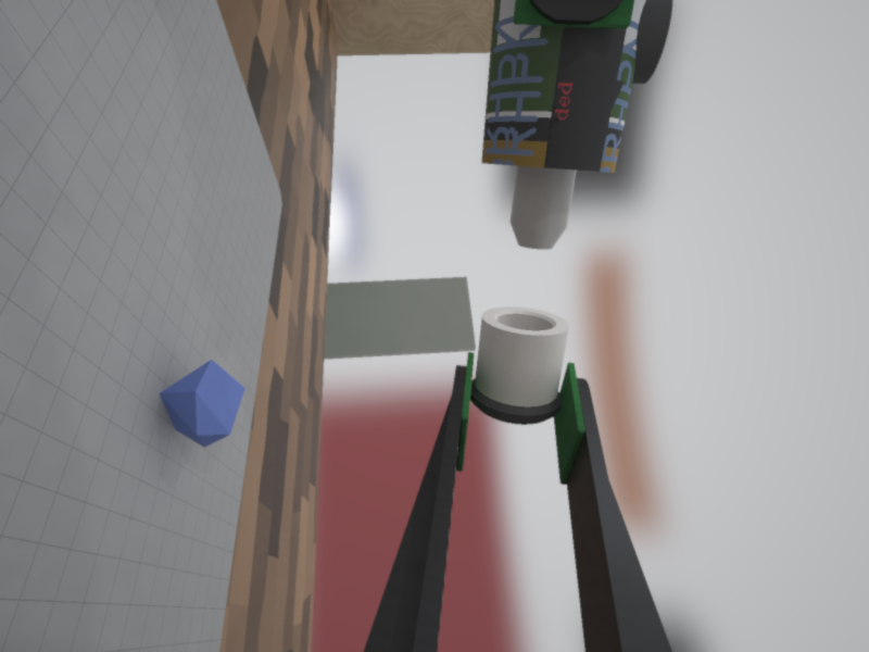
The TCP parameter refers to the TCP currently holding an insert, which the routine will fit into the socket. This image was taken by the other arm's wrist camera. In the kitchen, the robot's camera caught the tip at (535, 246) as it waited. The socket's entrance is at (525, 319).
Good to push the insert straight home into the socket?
Yes. It's lined up and straight, so push it straight in.
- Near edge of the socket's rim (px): (523, 328)
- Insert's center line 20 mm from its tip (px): (546, 164)
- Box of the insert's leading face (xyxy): [518, 243, 552, 249]
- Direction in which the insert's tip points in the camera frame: [-0.07, 0.94, 0.34]
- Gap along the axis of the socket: 20.2 mm
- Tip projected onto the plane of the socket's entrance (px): (525, 319)
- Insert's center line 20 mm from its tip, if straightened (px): (546, 164)
